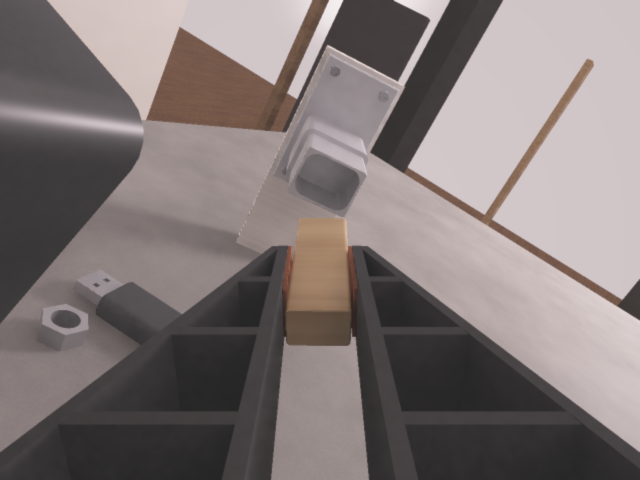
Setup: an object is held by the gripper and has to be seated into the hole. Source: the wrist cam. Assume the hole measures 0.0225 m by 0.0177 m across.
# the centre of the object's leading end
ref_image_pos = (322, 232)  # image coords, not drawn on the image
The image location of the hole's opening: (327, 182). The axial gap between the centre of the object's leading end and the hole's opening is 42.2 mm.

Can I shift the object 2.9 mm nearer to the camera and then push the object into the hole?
Not yet. Tilt the object's rear end 2 degrees nearer to the camera, pivoting on its leading end. Turn it 26 degrees clockwise, as seen from its rear end. Then make that move, and guide it straight in.

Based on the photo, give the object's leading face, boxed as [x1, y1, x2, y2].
[298, 217, 346, 246]

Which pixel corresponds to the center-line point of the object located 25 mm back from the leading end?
(320, 271)

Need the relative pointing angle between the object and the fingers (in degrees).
3

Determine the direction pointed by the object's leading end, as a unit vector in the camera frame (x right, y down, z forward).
[0.02, -0.43, 0.90]

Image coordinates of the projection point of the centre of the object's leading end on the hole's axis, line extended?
(328, 223)

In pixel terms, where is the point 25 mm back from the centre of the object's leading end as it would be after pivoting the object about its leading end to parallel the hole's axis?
(322, 267)
